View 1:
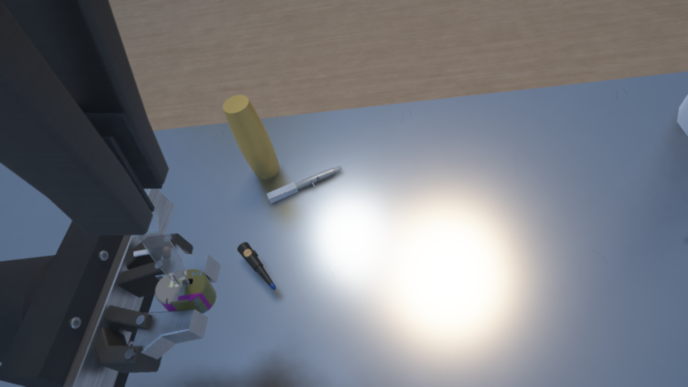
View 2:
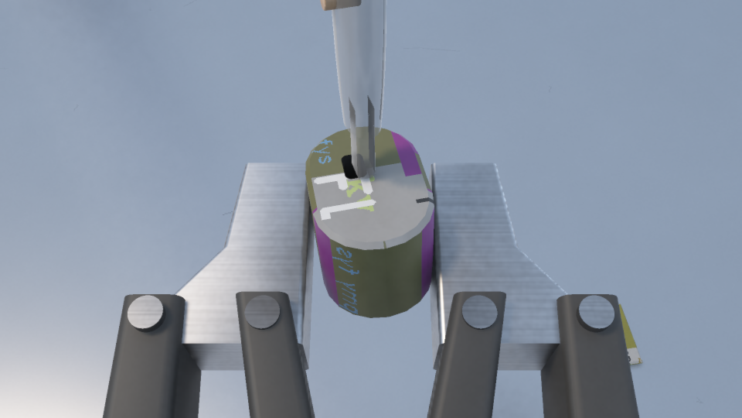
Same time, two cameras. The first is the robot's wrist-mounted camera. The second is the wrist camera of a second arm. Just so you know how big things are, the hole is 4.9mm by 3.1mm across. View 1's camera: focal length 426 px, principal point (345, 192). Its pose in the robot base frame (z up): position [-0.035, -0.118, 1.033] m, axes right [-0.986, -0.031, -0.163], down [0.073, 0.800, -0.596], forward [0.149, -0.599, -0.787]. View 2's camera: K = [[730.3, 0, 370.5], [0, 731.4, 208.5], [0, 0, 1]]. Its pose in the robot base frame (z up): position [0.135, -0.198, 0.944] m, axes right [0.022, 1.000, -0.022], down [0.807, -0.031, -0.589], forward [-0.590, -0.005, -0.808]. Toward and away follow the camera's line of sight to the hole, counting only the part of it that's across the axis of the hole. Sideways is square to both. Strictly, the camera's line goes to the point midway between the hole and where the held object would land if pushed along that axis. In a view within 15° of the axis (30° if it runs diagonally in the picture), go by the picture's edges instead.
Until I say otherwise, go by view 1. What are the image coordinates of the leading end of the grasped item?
(184, 284)
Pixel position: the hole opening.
(187, 281)
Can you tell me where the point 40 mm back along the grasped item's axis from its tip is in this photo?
(155, 241)
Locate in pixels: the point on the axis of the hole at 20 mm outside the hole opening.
(171, 260)
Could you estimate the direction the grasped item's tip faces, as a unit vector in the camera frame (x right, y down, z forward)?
[-0.03, 0.59, 0.81]
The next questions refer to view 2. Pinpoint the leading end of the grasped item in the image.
(363, 169)
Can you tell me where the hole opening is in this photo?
(353, 166)
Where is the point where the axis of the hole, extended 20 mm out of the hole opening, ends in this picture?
(343, 46)
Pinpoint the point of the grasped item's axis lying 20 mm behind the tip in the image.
(359, 41)
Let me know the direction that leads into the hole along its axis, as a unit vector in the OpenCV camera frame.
[0.05, 0.68, 0.74]
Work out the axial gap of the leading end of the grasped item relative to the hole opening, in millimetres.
0 mm
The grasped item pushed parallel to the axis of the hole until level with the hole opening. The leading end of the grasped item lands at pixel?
(363, 170)
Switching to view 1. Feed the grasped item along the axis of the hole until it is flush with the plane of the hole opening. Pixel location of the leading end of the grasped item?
(184, 284)
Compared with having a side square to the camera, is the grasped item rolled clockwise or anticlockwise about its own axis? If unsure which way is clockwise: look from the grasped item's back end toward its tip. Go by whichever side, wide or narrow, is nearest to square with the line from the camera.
Clockwise
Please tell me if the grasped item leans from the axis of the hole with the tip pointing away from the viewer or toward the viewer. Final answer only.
Away
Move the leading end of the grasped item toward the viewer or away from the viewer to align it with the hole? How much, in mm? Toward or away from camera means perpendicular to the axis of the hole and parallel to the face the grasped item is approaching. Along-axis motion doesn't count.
0 mm
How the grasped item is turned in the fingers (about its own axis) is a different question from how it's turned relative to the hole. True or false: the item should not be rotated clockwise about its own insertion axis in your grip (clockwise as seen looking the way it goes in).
False
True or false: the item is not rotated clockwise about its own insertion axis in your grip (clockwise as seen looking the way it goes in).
True
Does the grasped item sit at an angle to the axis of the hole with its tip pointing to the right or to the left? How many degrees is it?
Left, 1.8°
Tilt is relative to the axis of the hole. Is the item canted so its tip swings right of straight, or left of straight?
Left
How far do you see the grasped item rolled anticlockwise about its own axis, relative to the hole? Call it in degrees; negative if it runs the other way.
5.0
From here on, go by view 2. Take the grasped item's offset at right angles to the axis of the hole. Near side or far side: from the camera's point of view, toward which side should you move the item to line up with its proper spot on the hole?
Far side
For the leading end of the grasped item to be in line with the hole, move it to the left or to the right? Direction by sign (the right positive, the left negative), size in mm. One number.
-1
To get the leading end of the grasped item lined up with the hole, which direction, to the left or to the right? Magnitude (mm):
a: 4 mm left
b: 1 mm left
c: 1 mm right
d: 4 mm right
b
